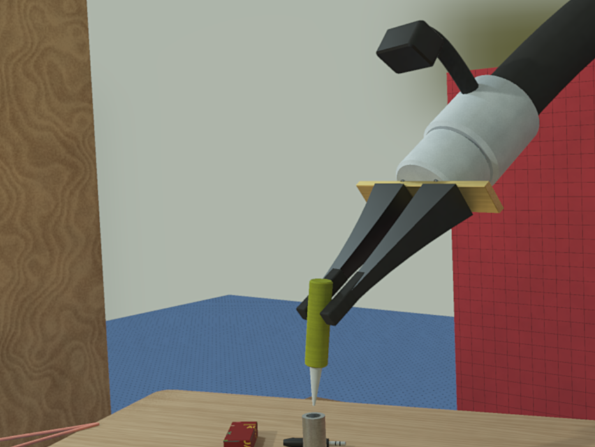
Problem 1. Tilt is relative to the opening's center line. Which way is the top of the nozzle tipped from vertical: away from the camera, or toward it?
toward
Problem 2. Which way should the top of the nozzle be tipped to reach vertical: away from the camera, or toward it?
away
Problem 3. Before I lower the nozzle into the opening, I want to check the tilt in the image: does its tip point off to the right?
No
